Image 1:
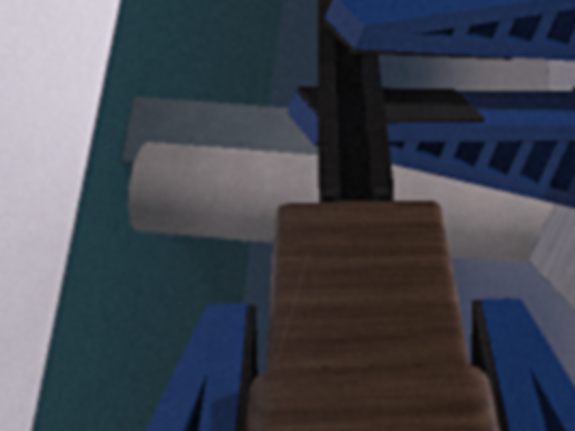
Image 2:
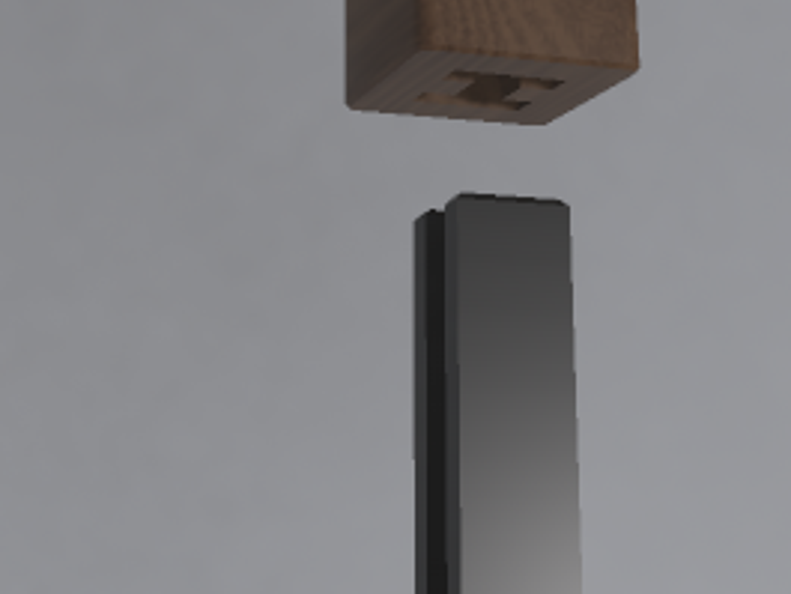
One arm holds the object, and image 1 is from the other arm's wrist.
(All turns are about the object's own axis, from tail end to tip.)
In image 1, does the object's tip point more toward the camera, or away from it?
toward

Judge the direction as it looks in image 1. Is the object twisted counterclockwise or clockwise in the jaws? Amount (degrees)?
21° counterclockwise

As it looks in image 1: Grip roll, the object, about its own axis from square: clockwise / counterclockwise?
counterclockwise

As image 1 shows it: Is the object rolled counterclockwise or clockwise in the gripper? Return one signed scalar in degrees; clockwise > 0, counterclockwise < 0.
-21
